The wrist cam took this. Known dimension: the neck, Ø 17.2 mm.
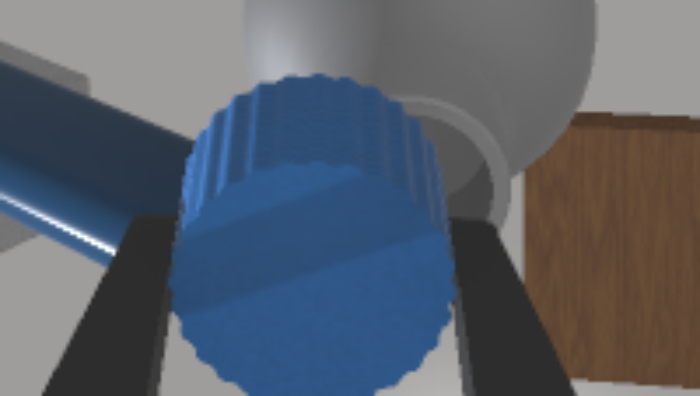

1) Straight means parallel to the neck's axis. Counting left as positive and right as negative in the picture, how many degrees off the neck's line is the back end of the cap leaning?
-5°
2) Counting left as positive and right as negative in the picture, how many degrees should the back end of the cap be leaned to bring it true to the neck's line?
5°
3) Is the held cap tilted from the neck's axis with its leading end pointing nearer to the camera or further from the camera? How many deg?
4° nearer
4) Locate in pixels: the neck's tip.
(410, 190)
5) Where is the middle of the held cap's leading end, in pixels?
(313, 190)
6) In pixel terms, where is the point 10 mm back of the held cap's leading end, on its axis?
(312, 257)
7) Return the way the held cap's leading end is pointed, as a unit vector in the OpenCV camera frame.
[0.01, -0.31, 0.95]
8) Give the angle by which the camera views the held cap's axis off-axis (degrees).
31
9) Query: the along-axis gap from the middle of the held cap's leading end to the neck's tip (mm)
1.6
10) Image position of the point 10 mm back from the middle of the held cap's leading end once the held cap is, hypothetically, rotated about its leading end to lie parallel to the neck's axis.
(303, 249)
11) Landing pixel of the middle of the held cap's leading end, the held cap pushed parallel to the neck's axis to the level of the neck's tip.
(315, 181)
